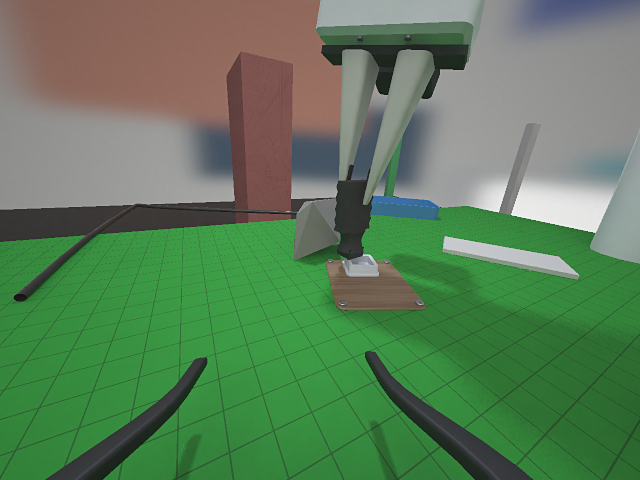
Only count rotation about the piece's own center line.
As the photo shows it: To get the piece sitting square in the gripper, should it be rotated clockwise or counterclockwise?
counterclockwise
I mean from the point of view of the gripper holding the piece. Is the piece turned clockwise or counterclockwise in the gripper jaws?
clockwise
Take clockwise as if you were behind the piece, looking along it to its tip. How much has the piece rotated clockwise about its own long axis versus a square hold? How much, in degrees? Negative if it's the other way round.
25
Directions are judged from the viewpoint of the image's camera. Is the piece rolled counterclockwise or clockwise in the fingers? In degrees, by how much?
clockwise, 25°
